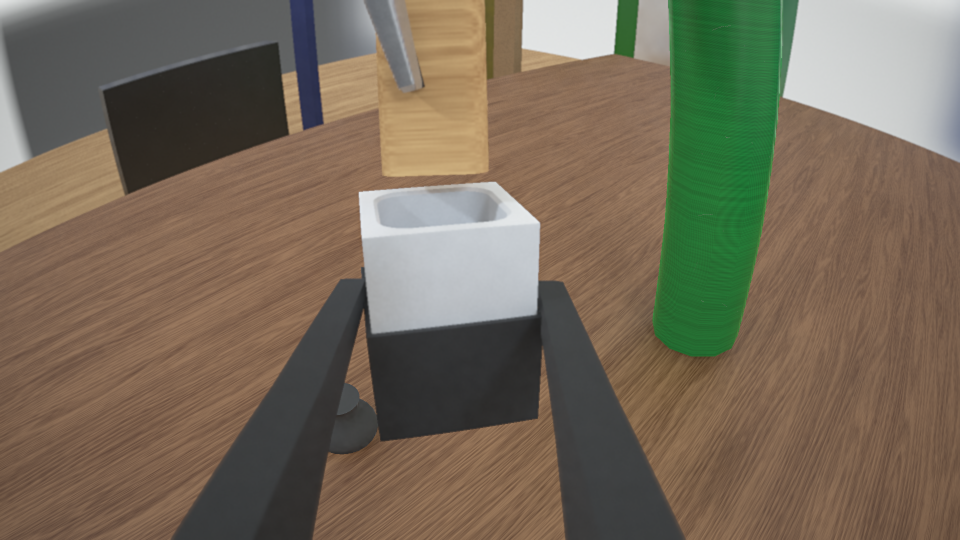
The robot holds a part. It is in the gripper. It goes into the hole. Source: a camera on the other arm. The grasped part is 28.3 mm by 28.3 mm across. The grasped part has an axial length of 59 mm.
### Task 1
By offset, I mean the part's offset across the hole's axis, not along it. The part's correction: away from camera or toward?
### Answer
Toward the camera.
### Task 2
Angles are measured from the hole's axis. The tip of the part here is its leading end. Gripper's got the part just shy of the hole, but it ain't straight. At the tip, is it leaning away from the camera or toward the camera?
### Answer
Toward
